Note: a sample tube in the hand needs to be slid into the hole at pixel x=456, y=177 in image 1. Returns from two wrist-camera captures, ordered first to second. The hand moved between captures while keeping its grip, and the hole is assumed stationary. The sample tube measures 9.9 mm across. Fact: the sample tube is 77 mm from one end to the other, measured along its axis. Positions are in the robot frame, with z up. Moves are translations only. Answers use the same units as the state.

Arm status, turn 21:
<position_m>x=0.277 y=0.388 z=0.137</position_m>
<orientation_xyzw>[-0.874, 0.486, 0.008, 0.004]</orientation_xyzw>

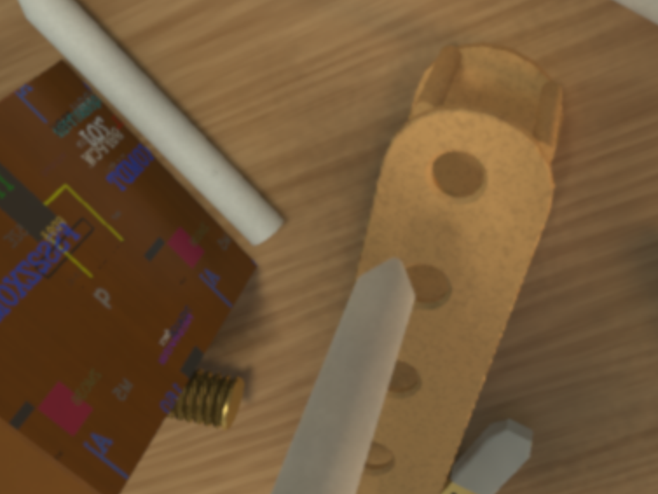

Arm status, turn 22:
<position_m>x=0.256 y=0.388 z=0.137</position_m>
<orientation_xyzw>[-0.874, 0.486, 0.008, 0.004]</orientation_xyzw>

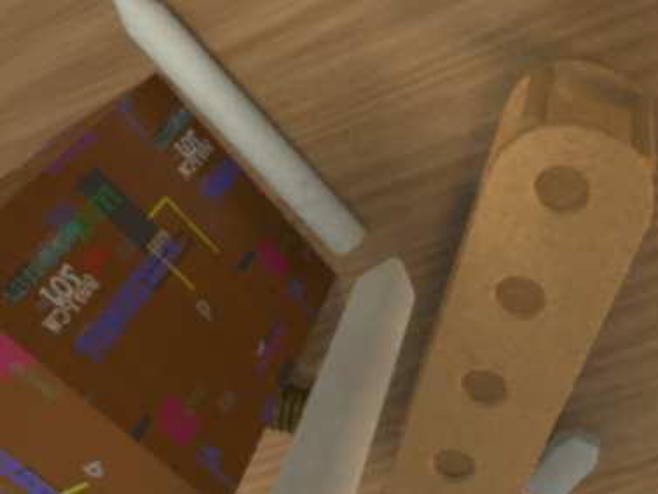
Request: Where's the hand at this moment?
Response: x=0.256 y=0.388 z=0.137
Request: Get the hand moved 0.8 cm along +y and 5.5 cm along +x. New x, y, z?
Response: x=0.311 y=0.396 z=0.137
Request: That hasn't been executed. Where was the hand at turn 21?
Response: x=0.277 y=0.388 z=0.137
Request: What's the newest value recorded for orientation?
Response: [-0.874, 0.486, 0.008, 0.004]
